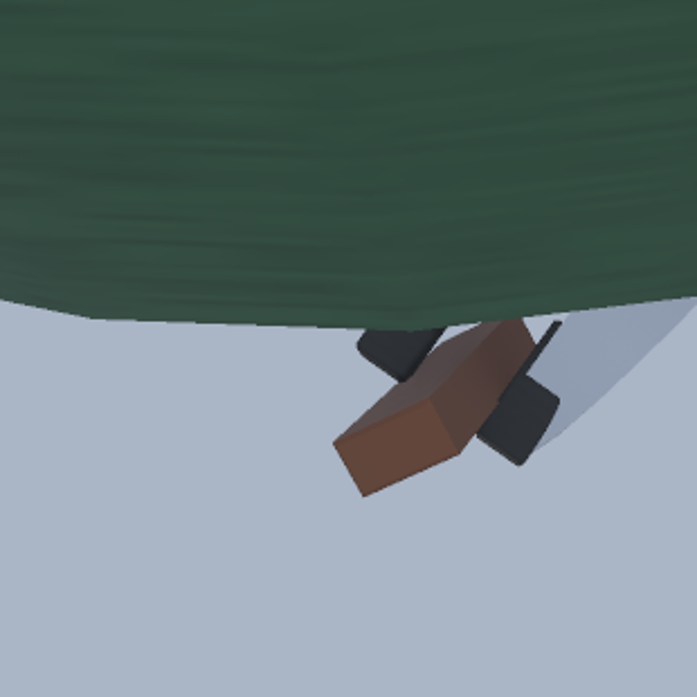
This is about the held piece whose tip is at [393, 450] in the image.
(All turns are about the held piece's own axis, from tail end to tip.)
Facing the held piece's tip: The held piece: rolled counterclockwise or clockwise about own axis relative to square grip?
Clockwise
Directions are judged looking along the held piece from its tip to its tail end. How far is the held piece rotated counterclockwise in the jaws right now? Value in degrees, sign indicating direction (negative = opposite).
-28.9
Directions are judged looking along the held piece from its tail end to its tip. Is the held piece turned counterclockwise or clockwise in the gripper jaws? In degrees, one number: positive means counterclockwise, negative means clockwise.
28.9
